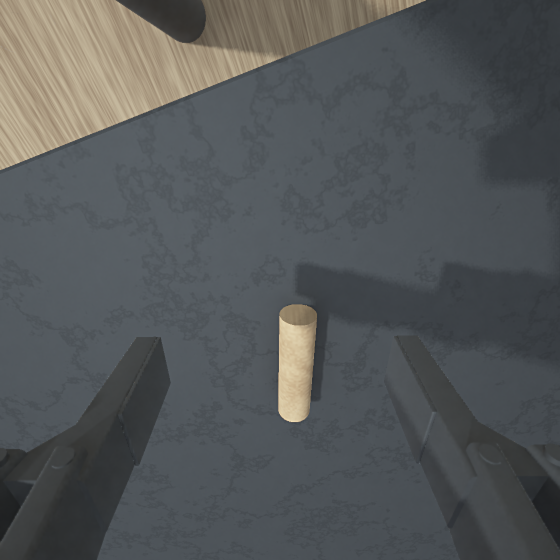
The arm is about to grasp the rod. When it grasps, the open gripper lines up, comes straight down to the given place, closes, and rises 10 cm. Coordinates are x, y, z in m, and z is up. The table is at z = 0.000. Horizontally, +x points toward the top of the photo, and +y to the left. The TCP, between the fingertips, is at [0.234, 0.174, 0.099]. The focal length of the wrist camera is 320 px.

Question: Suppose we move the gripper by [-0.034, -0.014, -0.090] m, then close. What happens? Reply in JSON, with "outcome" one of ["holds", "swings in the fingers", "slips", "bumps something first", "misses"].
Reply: {"outcome": "holds"}

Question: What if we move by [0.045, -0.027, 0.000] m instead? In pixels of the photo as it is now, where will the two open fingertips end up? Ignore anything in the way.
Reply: [231, 247] and [501, 246]

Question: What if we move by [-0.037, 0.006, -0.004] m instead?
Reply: [168, 419] and [357, 418]

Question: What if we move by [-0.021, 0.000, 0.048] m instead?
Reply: [124, 548] and [430, 544]

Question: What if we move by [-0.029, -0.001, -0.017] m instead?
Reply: [190, 383] and [369, 382]

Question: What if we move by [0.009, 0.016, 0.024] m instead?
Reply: [80, 394] and [363, 392]

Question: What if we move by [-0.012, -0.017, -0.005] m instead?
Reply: [217, 374] and [422, 373]

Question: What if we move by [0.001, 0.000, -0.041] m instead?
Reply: [191, 299] and [362, 299]
